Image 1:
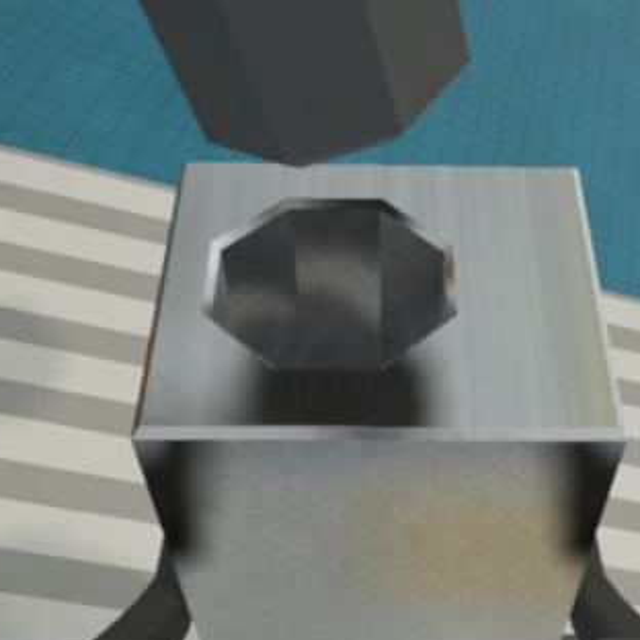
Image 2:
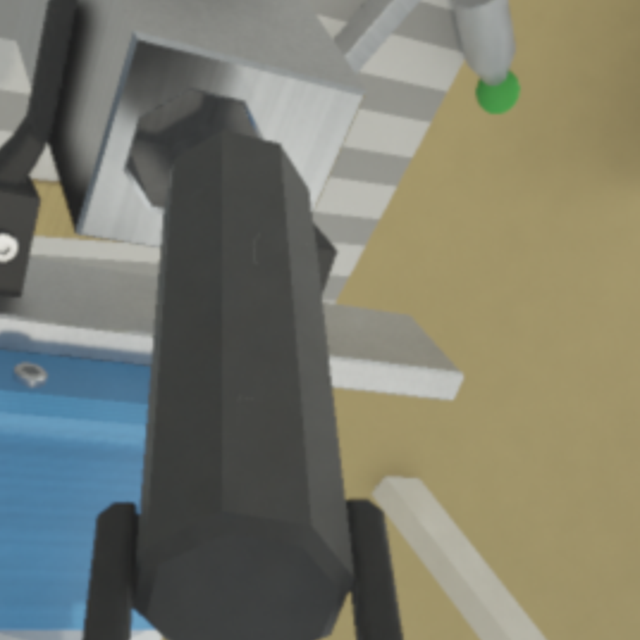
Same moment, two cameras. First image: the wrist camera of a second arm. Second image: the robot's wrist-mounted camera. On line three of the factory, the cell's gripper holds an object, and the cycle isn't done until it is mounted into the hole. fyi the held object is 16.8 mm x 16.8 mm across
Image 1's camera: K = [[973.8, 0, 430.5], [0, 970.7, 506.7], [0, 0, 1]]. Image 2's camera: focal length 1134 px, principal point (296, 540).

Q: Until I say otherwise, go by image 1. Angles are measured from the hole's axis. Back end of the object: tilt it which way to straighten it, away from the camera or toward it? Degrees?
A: Toward the camera, 2°

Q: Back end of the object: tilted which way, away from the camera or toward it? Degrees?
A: Away from the camera, 2°

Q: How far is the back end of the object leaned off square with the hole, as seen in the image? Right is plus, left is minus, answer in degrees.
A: -16°

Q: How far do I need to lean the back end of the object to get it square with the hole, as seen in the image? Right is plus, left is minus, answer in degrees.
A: 16°

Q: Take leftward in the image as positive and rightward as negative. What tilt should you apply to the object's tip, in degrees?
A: 16°

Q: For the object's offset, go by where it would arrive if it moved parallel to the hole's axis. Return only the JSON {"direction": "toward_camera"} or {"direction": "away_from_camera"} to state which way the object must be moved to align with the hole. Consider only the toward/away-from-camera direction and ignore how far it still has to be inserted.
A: {"direction": "toward_camera"}

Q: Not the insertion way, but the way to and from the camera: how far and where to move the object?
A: 2.8 mm closer to the camera

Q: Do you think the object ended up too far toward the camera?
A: No

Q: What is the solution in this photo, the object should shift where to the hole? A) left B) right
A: A

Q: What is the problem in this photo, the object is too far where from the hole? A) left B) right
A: B
